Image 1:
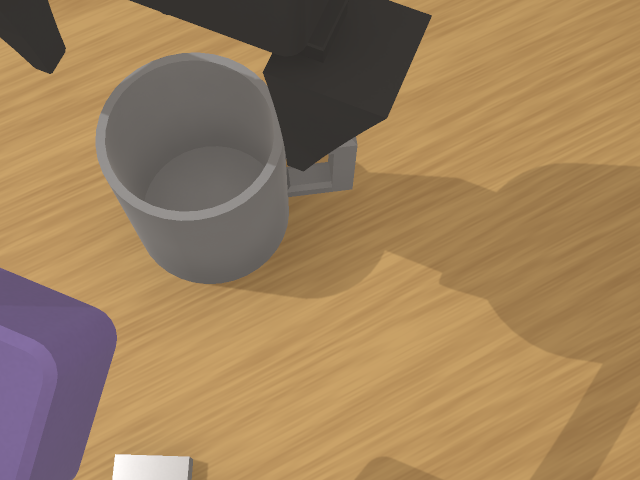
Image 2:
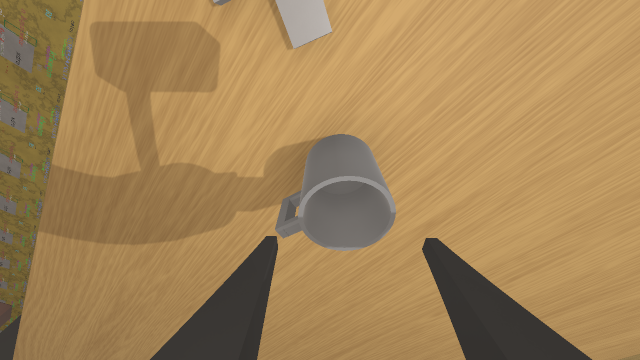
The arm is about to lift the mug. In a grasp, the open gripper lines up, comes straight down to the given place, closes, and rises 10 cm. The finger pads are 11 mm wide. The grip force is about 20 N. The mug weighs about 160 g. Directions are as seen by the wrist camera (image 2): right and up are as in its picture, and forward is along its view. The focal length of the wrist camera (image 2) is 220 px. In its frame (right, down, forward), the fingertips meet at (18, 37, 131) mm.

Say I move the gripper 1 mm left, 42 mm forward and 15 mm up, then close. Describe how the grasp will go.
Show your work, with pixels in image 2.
Open fingertips: (286, 207) and (397, 208)
Their height above the table: 59 mm
Way in: clear.
The fingers overlap it by 17 mm from their tips.
Width at the pads: 67 mm
Once gripped, the pads press on it head-on.
Weight: about 160 g
Center of mass: (335, 187), 6 mm horizontally from the middle of where it's gripped
The pads can hold that.
Answer: It's held firmly, and lifts cleanly.

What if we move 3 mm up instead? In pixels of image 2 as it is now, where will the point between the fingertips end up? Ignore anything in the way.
(350, 237)

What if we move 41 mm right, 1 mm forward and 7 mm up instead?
(418, 230)
